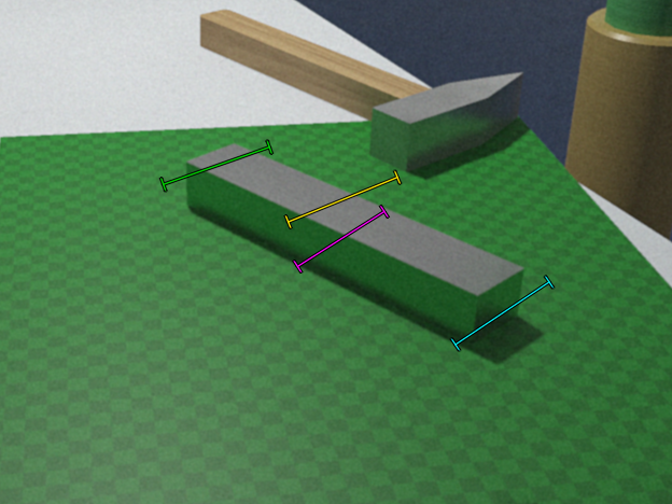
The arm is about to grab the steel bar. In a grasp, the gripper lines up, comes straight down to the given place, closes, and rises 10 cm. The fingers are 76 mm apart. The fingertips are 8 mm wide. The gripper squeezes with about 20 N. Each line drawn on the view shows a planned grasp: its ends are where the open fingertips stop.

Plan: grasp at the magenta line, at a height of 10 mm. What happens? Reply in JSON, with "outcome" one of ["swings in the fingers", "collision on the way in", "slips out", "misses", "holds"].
{"outcome": "holds"}
